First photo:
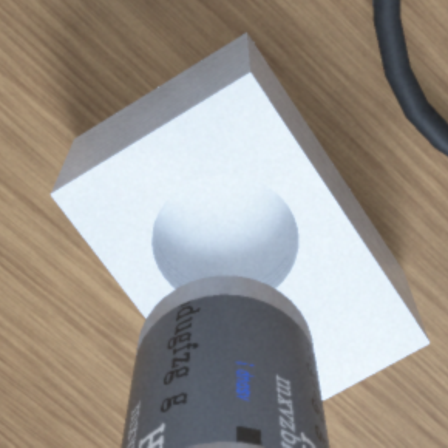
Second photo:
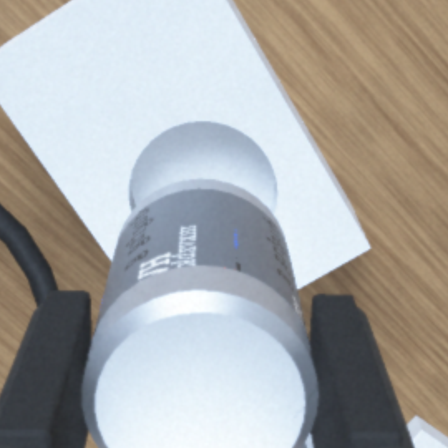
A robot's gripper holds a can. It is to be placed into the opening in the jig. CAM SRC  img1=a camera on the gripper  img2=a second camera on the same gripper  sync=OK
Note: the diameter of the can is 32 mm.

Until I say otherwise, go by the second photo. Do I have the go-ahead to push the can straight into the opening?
Yes. It's lined up and straight, so push it straight in.
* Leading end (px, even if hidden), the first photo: [225, 347]
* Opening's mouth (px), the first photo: [225, 242]
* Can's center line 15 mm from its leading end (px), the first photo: [225, 399]
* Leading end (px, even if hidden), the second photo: [202, 259]
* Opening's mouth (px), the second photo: [203, 195]
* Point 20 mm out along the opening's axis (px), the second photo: [202, 223]
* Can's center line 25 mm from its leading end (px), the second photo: [201, 313]
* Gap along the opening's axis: 40 mm
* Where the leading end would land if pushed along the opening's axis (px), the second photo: [203, 195]
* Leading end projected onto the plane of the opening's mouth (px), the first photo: [225, 242]
